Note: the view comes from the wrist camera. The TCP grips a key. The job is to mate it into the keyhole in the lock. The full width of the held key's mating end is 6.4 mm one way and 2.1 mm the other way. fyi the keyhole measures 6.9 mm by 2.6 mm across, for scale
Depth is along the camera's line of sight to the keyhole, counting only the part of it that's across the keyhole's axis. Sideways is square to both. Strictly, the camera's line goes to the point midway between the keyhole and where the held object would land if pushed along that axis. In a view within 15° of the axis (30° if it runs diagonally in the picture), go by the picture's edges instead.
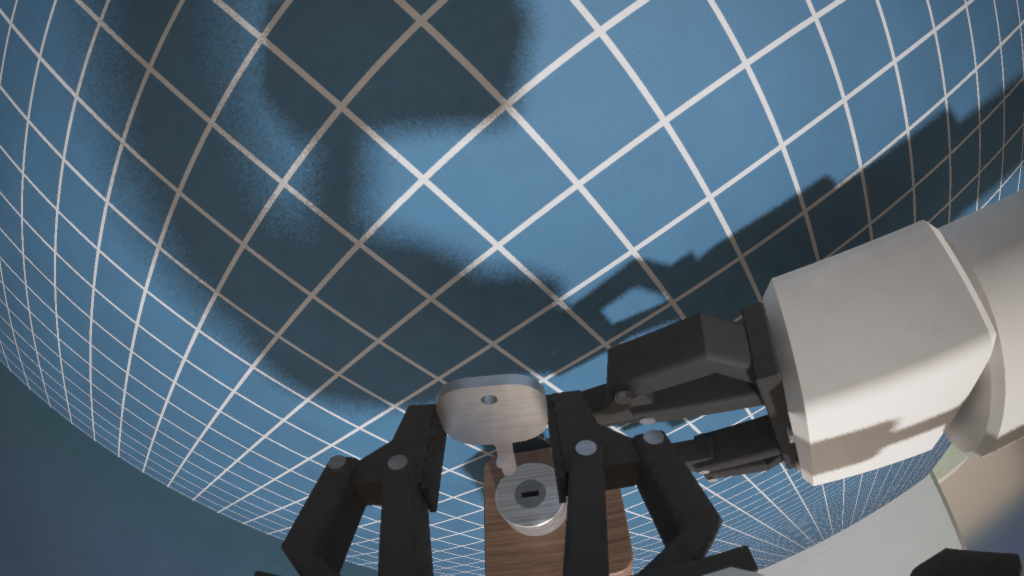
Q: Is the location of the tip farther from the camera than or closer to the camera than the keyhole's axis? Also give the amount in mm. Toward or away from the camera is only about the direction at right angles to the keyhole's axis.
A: 1.3 mm closer
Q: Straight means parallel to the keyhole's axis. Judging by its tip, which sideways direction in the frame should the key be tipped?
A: Right
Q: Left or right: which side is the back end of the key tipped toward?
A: Right
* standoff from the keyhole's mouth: 27.4 mm
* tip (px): (507, 472)
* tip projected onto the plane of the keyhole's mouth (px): (525, 499)
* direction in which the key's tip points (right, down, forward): [0.09, 0.77, 0.63]
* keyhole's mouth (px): (530, 493)
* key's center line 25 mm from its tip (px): (498, 435)
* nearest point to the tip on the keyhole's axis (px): (513, 465)
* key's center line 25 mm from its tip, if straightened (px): (485, 436)
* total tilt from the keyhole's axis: 8.5°
